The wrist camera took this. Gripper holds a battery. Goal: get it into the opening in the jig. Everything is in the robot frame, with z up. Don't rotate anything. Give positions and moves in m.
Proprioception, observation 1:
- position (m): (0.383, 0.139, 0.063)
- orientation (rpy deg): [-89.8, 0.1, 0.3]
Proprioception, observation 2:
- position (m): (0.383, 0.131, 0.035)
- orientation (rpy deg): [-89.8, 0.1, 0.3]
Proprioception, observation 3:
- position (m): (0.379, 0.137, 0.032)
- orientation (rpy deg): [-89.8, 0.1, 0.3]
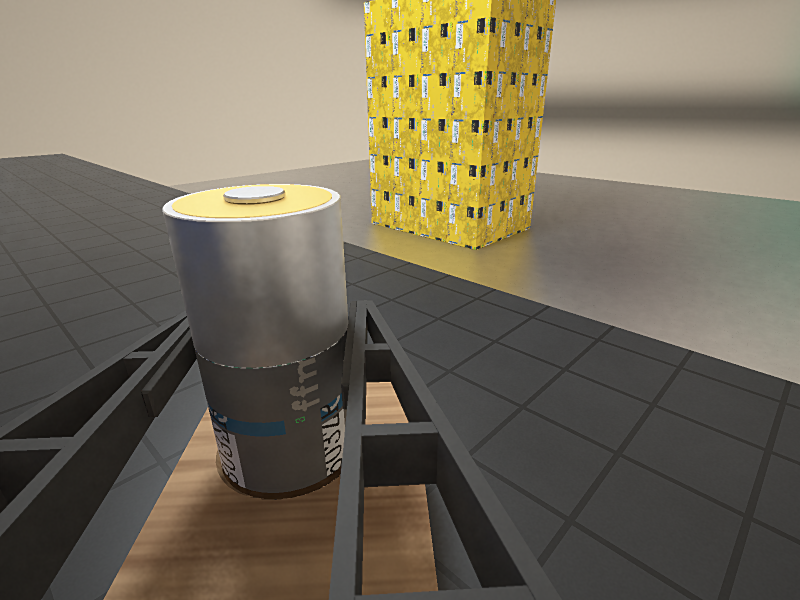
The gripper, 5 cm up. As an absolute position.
(0.379, 0.137, 0.082)
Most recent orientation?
[-89.8, 0.1, 0.3]
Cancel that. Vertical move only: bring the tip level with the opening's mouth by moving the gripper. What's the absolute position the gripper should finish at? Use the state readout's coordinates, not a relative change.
(0.379, 0.137, 0.032)
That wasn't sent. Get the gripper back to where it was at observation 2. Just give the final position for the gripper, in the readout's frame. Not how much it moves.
(0.383, 0.131, 0.035)
